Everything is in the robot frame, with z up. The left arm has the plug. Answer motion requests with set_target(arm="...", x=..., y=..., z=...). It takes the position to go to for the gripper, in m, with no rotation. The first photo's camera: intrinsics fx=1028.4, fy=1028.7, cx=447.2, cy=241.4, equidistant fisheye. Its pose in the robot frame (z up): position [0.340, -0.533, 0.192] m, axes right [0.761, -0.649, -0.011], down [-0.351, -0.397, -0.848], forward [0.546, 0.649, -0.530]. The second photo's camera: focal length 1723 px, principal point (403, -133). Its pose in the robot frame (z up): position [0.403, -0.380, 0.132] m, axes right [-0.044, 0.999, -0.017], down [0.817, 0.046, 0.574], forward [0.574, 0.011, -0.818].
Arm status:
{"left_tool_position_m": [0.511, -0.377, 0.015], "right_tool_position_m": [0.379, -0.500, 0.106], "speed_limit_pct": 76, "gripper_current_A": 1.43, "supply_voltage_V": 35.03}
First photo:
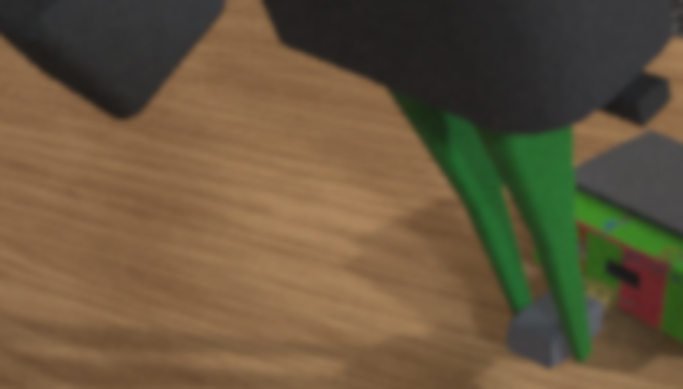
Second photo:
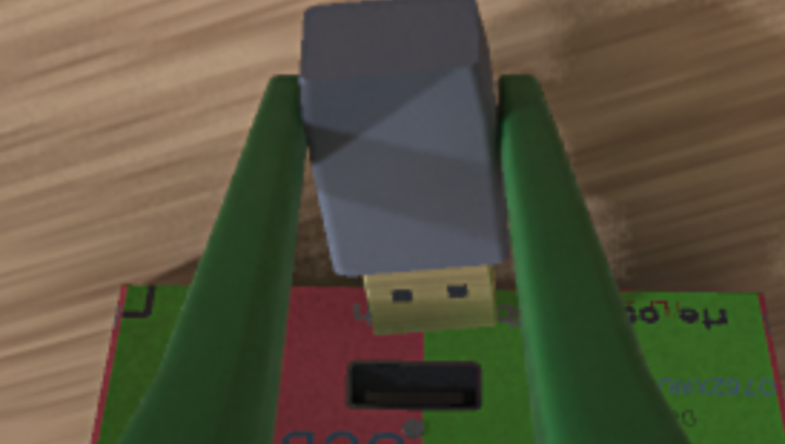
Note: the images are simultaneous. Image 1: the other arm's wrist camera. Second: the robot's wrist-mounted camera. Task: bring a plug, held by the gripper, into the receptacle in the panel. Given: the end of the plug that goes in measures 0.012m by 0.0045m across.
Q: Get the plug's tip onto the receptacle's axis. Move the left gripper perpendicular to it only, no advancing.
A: set_target(arm="left", x=0.511, y=-0.379, z=0.018)
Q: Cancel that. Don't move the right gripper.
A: set_target(arm="right", x=0.379, y=-0.500, z=0.106)
